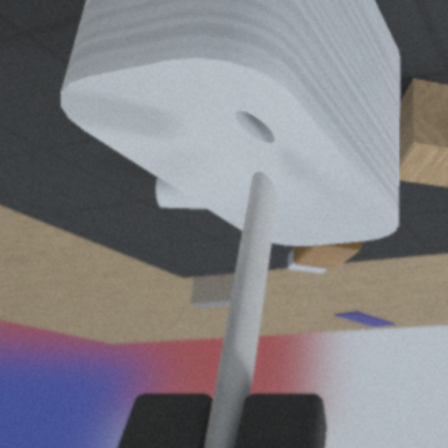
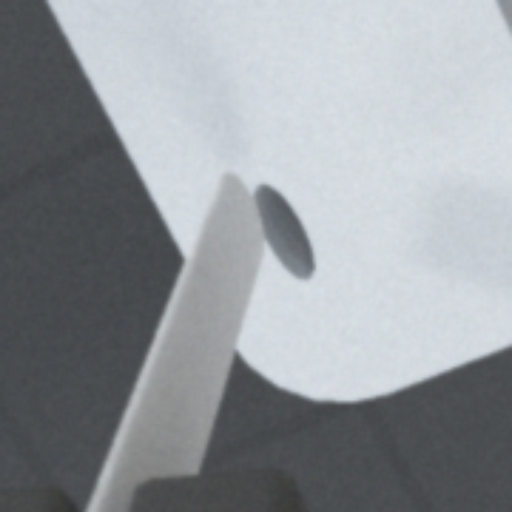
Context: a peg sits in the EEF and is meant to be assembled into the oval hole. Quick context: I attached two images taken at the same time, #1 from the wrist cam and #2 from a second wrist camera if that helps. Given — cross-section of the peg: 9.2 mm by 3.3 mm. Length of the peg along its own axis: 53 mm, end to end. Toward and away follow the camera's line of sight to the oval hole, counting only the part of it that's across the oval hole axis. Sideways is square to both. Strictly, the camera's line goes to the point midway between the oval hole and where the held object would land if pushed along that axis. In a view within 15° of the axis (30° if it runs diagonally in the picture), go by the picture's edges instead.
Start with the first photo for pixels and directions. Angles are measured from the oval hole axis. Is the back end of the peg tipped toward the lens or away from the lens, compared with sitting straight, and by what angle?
Toward the lens, 14°
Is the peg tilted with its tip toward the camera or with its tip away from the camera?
It's tilted 14° with its tip away from the camera.
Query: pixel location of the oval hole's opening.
(255, 127)
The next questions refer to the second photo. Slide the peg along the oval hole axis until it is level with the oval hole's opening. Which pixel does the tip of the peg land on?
(262, 187)
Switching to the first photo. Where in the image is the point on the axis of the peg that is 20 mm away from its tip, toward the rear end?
(244, 319)
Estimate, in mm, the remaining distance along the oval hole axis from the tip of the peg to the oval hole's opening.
8.2 mm
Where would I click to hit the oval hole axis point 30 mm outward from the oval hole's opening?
(230, 340)
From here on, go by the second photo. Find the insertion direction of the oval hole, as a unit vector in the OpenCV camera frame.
[0.05, -0.24, 0.97]
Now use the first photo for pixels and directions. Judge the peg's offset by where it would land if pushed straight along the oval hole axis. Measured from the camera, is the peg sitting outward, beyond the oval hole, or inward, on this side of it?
Outward
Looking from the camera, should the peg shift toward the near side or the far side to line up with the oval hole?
Near side
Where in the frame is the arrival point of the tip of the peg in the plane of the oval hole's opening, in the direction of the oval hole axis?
(269, 141)
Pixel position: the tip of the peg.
(264, 191)
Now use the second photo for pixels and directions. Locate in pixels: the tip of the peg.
(240, 221)
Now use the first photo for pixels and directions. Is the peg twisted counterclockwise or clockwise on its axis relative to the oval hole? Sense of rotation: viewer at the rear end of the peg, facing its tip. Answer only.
clockwise
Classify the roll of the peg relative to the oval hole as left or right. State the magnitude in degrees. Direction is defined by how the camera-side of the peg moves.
17 degrees right
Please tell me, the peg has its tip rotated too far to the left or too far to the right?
Too far to the right.
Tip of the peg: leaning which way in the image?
Right
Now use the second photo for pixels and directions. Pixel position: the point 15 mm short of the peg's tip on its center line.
(195, 350)
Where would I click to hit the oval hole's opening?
(284, 232)
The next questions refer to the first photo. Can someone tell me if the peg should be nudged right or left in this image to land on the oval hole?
It should be nudged left.
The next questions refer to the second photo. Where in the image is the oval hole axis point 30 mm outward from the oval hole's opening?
(191, 409)
